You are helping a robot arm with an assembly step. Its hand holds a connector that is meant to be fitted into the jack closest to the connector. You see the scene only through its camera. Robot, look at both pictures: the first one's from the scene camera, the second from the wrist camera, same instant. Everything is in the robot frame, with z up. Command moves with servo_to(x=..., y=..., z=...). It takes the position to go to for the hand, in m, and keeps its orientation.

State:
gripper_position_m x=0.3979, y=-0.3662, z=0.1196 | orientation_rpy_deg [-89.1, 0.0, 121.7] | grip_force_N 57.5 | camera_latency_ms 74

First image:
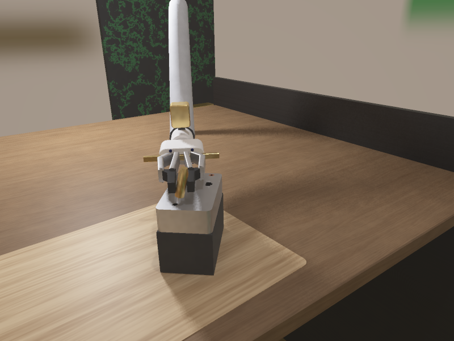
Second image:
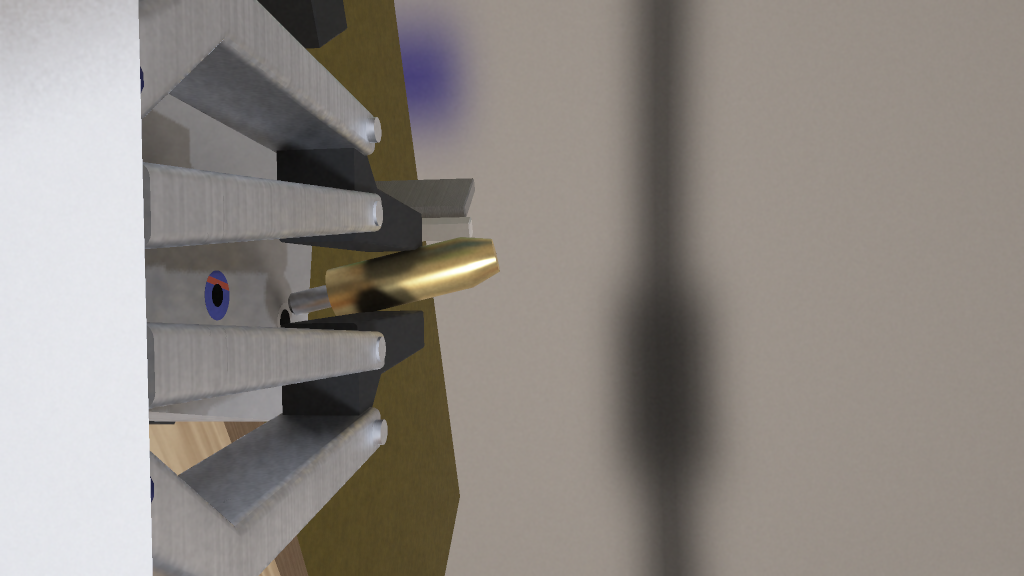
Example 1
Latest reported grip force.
57.5 N
